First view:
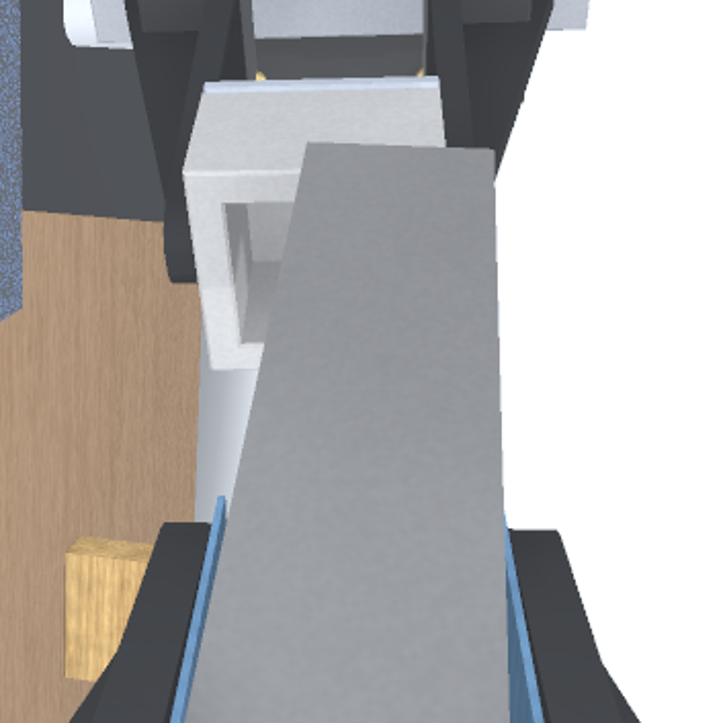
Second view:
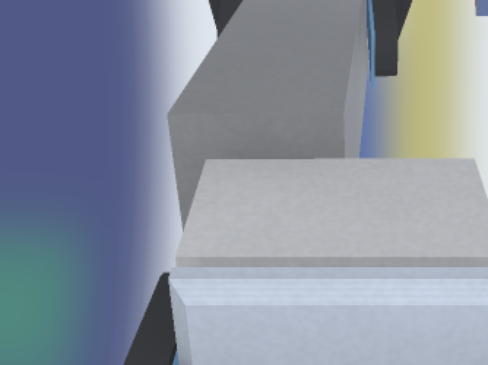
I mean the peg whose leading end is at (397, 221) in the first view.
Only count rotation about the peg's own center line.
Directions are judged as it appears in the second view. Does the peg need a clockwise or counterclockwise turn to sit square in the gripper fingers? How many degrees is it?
0°
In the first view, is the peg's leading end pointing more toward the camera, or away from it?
Away
